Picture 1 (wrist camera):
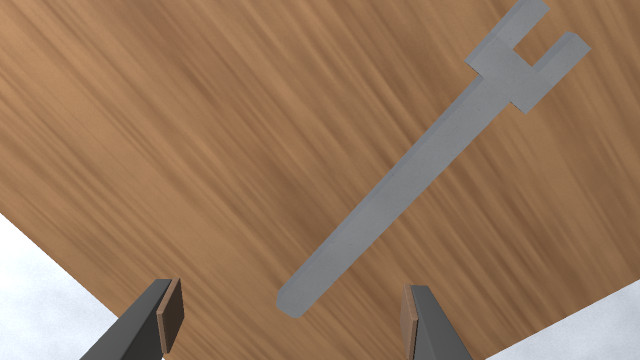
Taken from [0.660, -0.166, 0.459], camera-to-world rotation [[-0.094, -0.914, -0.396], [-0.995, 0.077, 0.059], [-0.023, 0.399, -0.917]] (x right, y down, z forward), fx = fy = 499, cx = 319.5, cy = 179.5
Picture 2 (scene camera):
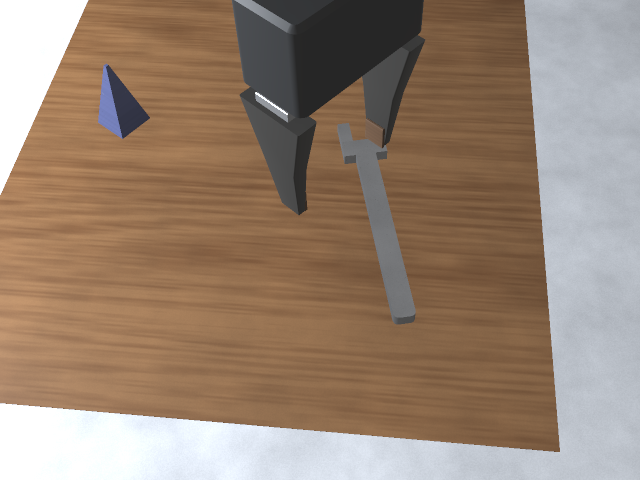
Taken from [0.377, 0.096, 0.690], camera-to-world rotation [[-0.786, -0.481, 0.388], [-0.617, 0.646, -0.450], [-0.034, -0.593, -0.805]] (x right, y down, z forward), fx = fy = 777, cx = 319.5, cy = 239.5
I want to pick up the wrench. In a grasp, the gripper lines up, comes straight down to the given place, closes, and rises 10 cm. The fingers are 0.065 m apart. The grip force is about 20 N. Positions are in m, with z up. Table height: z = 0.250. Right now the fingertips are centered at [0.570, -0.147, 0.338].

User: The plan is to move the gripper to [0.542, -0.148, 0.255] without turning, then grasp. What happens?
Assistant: It's held firmly, and lifts cleanly.

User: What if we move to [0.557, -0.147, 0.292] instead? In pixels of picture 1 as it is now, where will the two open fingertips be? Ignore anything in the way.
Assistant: [221, 253] and [387, 257]

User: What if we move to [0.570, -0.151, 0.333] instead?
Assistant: [201, 286] and [414, 292]

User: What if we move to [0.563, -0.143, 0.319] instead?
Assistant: [192, 281] and [384, 285]

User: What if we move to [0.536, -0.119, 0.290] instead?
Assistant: [165, 297] and [321, 301]

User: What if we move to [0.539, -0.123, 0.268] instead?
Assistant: [187, 260] and [331, 264]

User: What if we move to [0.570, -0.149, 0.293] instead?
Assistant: [221, 224] and [393, 228]

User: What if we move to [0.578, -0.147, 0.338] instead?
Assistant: [176, 275] and [400, 280]
